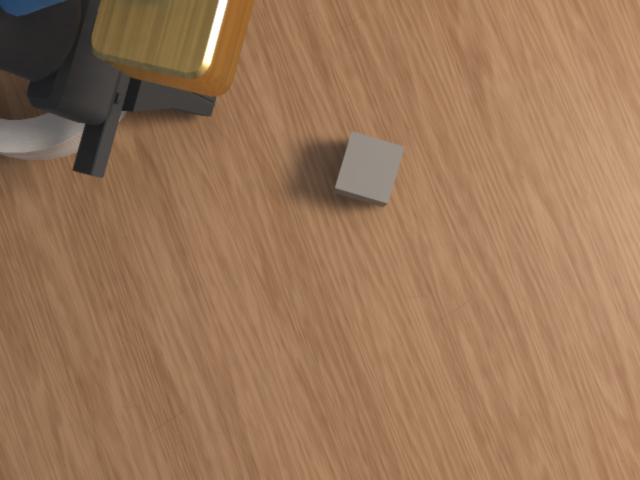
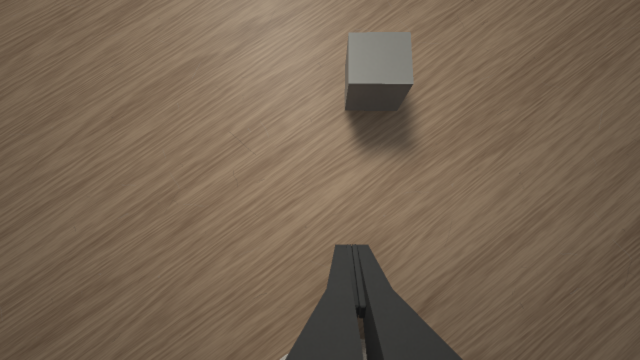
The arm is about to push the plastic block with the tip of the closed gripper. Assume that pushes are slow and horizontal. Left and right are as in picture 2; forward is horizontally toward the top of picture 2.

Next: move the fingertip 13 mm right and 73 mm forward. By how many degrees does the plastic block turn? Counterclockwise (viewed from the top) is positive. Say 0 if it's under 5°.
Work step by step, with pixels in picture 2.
The push goes from (351, 249) to (372, 98).
In picture 2, it goes mostly up.
The center of mass is at (374, 74). Projected to the push's height, it's at (372, 81).
The push's line passes through the center of mass.
Pushing up, through the center of mass, slides it with almost no turn.
Answer: 0

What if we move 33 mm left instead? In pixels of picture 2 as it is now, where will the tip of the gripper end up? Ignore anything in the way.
(277, 249)
